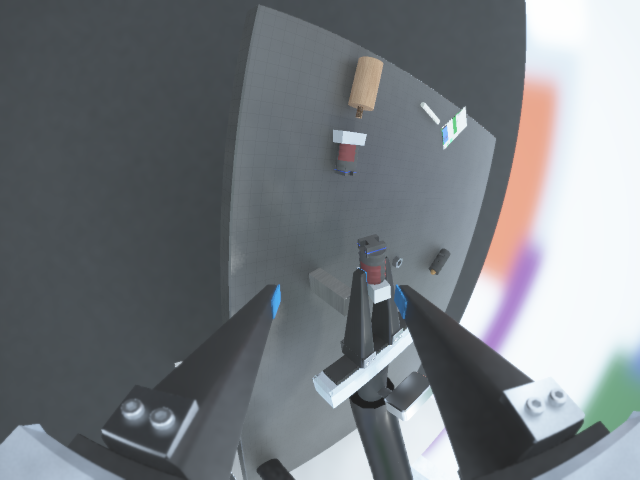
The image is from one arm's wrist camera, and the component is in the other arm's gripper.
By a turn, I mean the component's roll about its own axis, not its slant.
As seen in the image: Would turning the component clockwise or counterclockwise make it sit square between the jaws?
counterclockwise

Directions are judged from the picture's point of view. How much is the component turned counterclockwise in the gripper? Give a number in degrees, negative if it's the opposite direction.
-20

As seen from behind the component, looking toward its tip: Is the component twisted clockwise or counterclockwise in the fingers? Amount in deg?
counterclockwise, 20°
